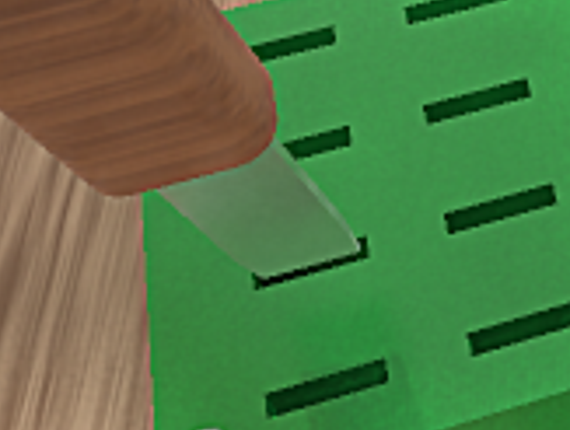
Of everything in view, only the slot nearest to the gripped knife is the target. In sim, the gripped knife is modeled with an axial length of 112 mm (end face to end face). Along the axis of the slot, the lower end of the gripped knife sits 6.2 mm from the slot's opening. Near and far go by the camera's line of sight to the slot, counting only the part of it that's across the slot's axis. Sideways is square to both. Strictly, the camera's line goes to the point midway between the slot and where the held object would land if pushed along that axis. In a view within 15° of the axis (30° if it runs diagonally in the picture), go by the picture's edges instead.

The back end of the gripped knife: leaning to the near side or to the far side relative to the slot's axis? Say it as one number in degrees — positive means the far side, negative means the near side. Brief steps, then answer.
If it were straight, the gripped knife would be seen about 34° from end-on
It's seen about 25° from end-on
Its back end leans 34 - 25 = 9° to the near side, so its tip points to the far side
=> -9

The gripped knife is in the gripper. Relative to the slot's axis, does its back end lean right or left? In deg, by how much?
6 degrees left

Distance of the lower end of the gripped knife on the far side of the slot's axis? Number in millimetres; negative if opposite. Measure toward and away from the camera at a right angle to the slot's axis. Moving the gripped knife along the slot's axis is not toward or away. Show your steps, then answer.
Tip at (311, 261), slot at (310, 262)
Gap along the axis ≈ 6.2 mm
Pushed straight in, it lands at (325, 286)
Its miss has a component of 28.4 px to the near side
Scale that way ≈ 6.99 px/mm
Offset = 28.4 / 6.99 = 4.1 mm
=> -4.1

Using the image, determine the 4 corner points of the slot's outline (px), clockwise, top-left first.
(251, 268), (366, 235), (369, 257), (253, 290)

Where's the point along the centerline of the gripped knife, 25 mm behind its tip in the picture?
(239, 187)

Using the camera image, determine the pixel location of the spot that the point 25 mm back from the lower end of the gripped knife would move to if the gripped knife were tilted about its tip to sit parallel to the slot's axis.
(246, 145)

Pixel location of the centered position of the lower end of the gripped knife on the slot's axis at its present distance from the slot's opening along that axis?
(296, 237)
